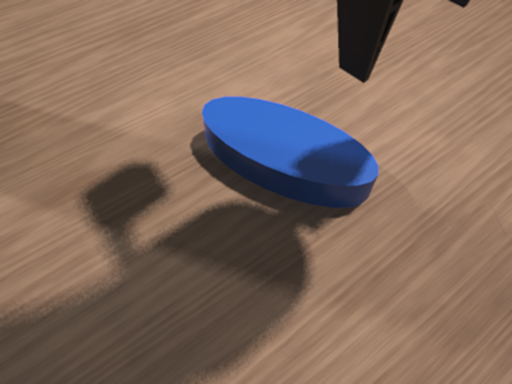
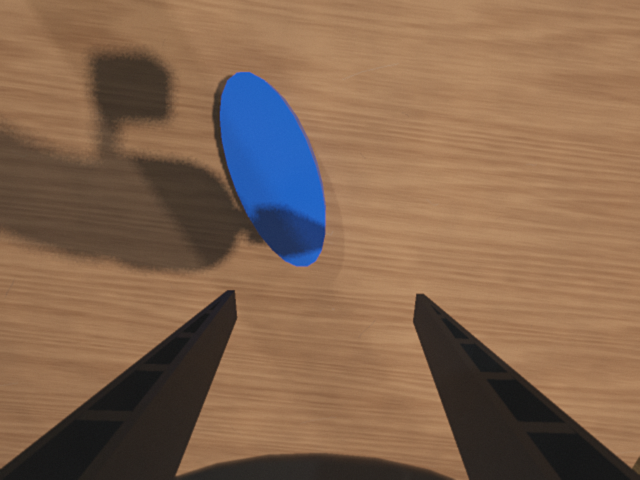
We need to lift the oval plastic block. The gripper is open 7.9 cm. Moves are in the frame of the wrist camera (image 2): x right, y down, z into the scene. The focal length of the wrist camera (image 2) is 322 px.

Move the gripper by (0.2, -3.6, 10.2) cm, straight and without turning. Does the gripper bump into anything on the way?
Yes.

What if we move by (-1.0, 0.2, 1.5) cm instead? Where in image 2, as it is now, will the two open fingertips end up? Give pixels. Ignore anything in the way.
(224, 301) and (385, 304)

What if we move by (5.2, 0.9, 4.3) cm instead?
(345, 305) and (482, 307)

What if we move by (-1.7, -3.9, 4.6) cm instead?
(228, 222) and (362, 224)

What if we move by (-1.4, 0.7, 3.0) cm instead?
(225, 306) and (371, 309)

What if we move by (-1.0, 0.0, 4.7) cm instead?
(239, 288) and (374, 291)

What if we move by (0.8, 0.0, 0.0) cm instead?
(254, 304) and (433, 308)

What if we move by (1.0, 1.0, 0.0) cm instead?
(258, 327) and (437, 330)

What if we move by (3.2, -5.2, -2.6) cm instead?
(304, 176) and (522, 178)
